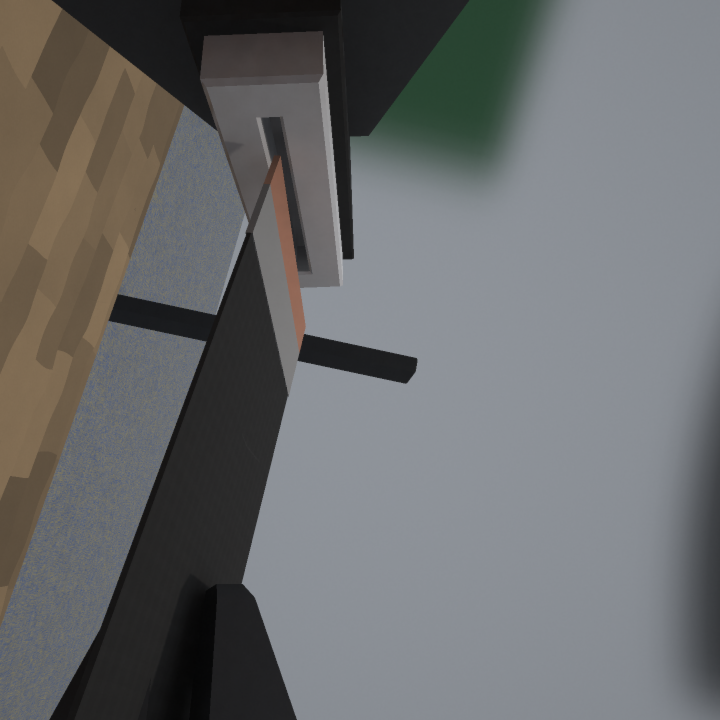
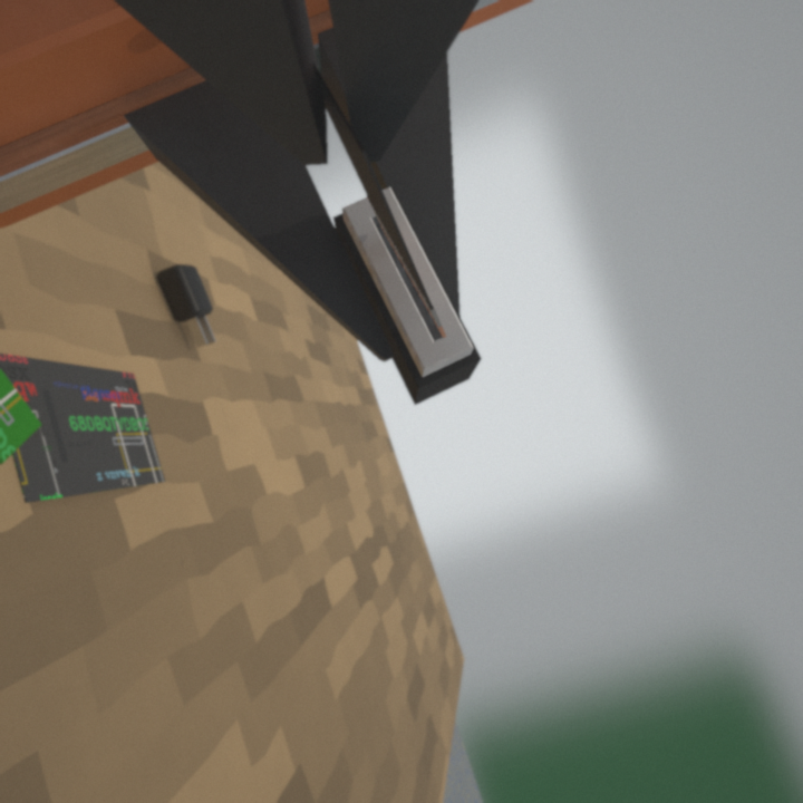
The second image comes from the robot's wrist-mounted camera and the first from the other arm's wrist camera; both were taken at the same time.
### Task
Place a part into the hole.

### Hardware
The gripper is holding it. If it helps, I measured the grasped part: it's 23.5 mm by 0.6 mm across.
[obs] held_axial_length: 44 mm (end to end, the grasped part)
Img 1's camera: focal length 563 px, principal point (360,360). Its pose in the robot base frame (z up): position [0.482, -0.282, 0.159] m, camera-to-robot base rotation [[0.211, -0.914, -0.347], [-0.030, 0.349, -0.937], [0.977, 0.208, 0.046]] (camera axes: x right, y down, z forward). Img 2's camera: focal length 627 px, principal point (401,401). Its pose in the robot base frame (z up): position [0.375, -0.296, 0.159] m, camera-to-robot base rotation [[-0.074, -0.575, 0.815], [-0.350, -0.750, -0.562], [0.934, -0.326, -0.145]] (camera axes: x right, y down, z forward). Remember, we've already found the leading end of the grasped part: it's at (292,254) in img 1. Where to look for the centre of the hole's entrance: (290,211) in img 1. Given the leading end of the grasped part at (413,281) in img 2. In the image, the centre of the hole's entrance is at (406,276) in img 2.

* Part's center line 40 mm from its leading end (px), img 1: (163,698)
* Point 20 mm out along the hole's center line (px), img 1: (287,398)
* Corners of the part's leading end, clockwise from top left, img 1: (274,159), (281,159), (305,324), (300,323)
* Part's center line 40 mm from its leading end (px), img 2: (329,99)
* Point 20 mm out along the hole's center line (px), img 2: (409,224)
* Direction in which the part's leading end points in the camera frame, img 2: [0.24, 0.30, 0.92]
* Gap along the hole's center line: 0.4 cm
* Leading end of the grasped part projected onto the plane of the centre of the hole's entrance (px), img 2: (412,288)
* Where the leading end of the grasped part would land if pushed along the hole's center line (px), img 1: (292,226)

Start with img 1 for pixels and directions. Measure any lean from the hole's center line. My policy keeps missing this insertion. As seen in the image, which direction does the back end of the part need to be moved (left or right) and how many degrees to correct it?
Right, 11.0 degrees

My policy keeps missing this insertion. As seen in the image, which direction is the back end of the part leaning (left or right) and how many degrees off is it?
Left, 11.0 degrees

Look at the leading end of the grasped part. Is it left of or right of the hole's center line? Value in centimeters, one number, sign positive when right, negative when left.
0.0

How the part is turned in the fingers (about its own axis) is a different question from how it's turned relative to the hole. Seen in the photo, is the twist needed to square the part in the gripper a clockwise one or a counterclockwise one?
It's a clockwise twist.

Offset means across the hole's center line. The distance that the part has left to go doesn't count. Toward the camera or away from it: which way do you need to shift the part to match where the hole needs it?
Toward

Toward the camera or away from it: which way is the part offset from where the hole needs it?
Away

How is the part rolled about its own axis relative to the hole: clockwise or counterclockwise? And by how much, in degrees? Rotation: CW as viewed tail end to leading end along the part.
Counterclockwise, 0.5°

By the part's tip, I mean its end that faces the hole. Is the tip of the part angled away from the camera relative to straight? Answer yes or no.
yes

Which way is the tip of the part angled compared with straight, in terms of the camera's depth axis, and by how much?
Away from the camera, 12.7°
